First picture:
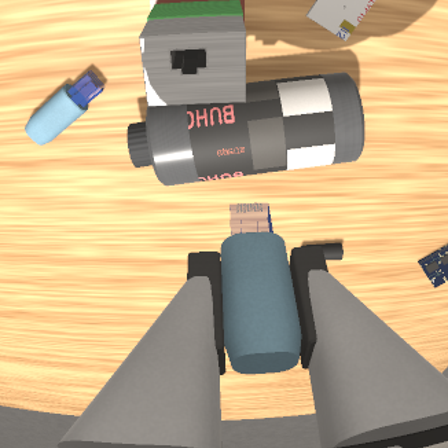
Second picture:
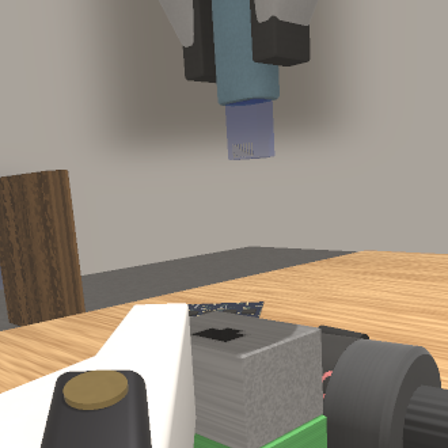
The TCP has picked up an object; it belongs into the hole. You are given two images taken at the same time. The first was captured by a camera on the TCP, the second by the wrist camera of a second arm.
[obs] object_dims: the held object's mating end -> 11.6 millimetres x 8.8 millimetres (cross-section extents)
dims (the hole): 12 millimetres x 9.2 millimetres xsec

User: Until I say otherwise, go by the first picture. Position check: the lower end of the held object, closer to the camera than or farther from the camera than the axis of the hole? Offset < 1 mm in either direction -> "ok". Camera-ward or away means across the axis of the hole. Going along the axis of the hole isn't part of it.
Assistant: Farther
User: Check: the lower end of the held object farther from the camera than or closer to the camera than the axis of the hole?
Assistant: Farther
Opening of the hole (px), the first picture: (188, 59)
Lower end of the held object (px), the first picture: (248, 210)
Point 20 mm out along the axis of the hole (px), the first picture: (185, 82)
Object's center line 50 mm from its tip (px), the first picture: (265, 360)
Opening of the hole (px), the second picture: (218, 334)
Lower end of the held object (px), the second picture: (251, 158)
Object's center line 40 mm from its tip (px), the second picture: (243, 1)
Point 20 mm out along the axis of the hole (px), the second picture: (212, 249)
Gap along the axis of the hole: 40.6 mm
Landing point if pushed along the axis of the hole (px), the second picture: (258, 300)
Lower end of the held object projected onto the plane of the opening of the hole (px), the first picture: (240, 139)
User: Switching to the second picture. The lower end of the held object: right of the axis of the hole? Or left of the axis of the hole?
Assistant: Right
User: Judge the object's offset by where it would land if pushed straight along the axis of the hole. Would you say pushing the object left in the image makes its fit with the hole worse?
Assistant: No
